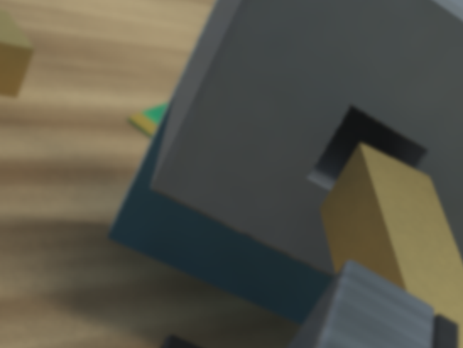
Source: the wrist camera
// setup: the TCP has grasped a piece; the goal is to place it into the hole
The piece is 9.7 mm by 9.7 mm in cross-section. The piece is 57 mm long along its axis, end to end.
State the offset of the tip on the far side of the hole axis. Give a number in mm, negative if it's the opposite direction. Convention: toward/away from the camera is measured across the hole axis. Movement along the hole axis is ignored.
0.2
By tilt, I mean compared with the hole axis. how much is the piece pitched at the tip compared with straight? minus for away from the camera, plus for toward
+6°
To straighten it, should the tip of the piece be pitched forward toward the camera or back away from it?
The tip should be pitched back away from the camera.
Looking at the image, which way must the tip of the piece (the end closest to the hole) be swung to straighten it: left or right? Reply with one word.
right
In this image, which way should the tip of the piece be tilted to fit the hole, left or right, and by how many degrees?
Right, 8 degrees
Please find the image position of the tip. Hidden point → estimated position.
(374, 192)
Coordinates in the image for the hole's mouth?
(367, 164)
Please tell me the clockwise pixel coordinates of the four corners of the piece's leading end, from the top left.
(359, 142), (429, 176), (387, 237), (319, 208)
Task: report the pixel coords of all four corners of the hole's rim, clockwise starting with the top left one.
(351, 106), (426, 151), (382, 216), (309, 177)
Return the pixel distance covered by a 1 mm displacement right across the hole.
8.1
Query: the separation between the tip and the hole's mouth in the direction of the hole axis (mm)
6.6 mm
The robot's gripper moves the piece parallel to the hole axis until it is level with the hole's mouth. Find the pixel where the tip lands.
(372, 165)
